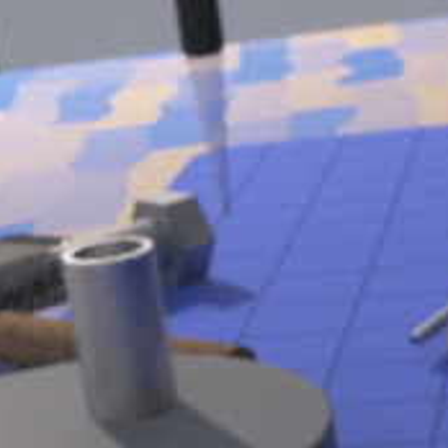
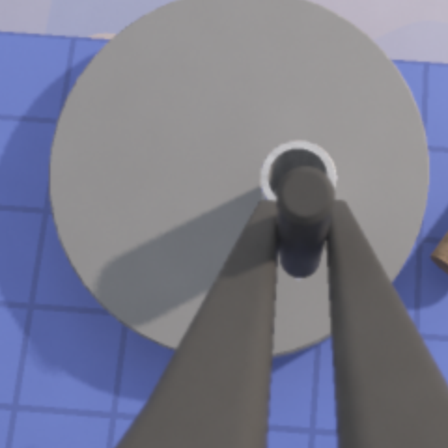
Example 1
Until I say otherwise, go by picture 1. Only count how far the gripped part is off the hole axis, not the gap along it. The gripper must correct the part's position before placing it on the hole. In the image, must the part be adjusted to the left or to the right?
To the left

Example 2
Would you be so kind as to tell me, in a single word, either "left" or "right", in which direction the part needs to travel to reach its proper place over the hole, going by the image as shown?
left

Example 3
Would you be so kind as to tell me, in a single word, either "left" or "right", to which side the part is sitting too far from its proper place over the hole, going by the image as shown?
right

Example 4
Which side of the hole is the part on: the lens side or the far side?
the lens side

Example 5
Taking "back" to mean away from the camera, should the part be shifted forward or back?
back
